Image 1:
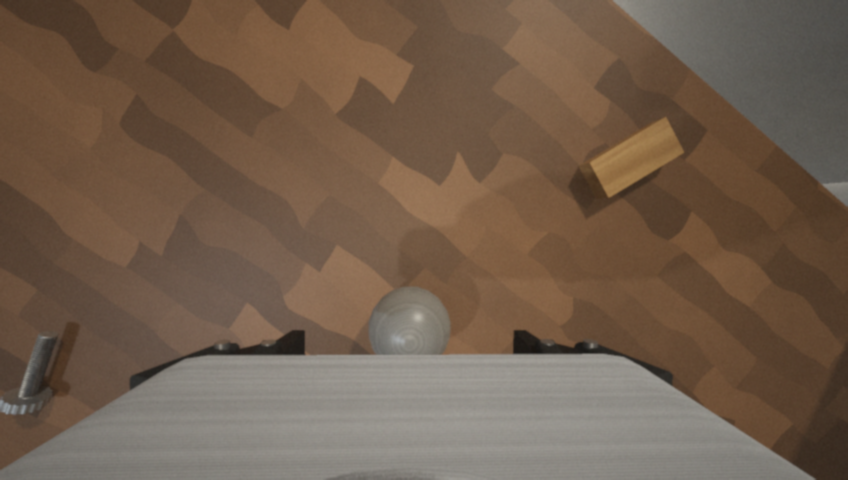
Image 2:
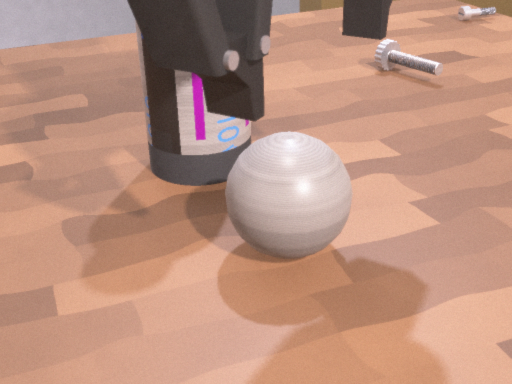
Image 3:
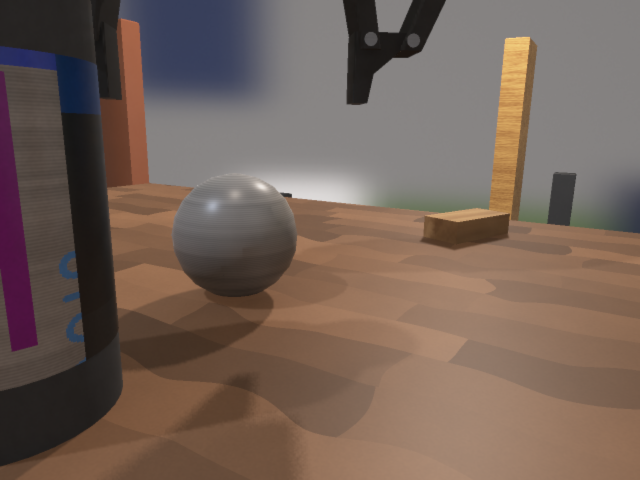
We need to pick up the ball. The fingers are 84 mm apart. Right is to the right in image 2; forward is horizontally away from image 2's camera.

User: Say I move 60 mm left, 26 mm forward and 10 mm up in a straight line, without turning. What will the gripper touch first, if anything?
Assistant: The bottle
